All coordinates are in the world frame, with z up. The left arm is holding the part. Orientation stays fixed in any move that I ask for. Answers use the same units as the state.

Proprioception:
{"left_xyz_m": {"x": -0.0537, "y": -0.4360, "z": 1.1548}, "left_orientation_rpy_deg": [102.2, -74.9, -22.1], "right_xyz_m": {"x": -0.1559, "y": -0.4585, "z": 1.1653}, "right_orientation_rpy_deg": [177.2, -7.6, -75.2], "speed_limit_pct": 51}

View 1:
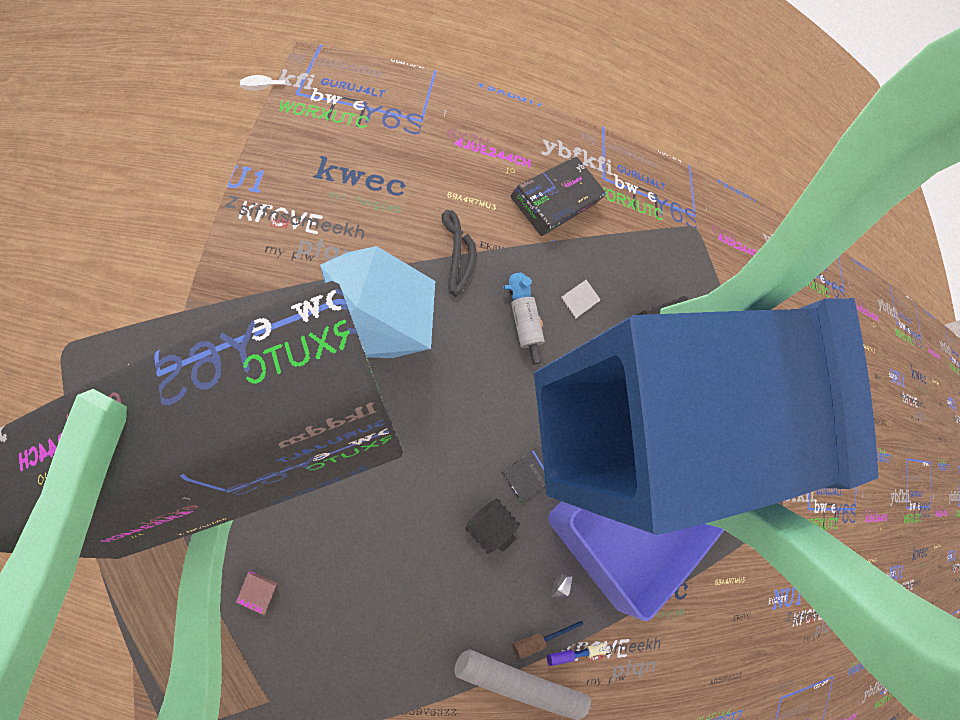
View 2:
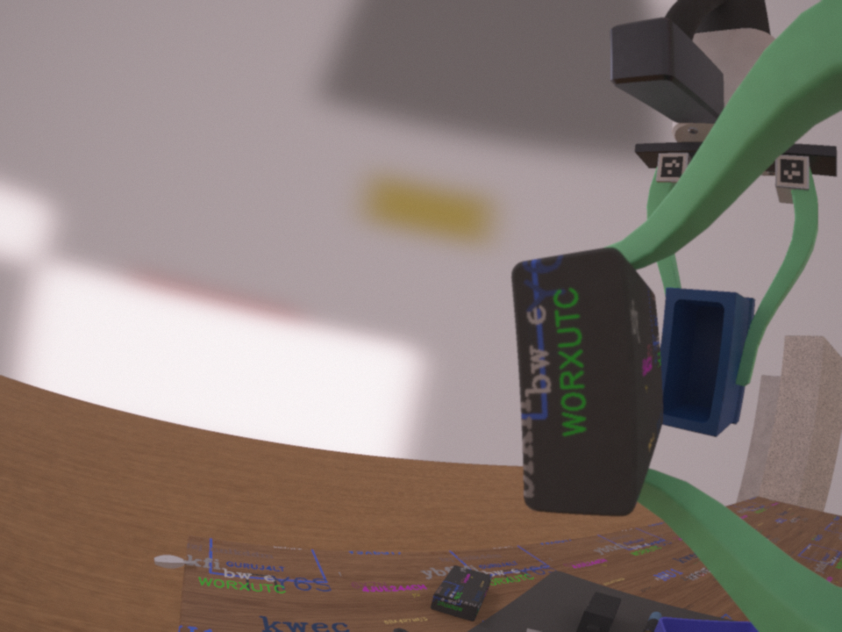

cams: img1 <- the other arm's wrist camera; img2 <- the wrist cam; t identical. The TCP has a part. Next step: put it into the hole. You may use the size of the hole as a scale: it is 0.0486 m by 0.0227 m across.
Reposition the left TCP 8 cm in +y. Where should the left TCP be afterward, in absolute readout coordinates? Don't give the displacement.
{"x": -0.0537, "y": -0.3560, "z": 1.1548}
